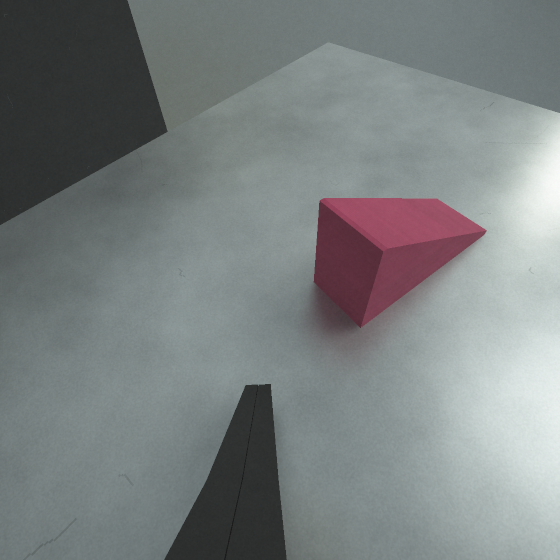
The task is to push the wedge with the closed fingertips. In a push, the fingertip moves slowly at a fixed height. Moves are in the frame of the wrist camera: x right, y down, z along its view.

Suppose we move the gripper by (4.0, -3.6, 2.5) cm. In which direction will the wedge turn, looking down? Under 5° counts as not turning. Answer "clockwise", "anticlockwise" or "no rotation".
no rotation

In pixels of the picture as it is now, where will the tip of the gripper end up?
(362, 296)

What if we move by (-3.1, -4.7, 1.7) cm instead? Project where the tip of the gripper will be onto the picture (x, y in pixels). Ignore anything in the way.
(181, 268)

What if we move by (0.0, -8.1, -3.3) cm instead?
(252, 123)

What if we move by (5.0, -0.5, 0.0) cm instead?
(408, 390)

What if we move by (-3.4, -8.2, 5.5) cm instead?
(196, 198)

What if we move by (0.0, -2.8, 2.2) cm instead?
(262, 315)
